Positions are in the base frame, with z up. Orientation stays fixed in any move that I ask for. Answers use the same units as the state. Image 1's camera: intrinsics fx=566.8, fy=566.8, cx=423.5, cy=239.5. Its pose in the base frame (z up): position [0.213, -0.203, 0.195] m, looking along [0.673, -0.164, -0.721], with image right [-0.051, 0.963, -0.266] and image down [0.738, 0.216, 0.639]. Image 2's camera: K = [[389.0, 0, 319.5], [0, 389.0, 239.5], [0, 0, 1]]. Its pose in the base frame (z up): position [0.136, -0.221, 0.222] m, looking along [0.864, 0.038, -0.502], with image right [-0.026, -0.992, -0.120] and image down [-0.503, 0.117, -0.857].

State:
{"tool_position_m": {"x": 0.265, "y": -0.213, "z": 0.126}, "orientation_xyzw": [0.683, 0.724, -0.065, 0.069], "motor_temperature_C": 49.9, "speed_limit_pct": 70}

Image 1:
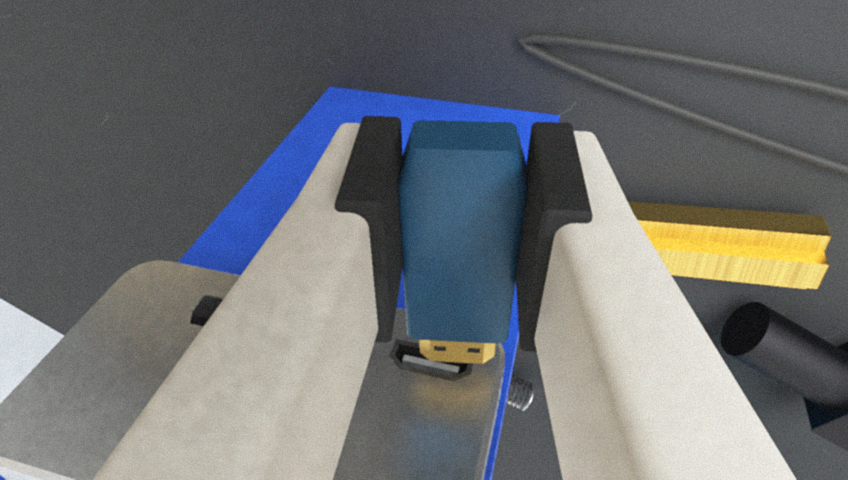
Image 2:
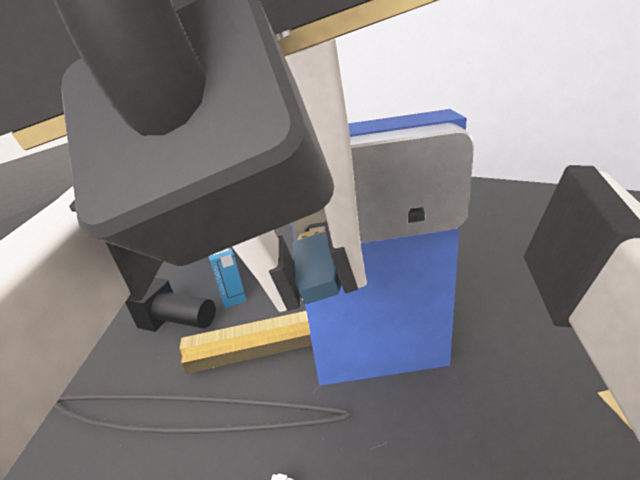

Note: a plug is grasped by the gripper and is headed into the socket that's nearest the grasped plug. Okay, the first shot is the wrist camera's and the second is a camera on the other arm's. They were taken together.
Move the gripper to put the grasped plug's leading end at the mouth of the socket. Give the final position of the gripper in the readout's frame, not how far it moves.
{"x": 0.269, "y": -0.218, "z": 0.126}

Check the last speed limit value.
70%
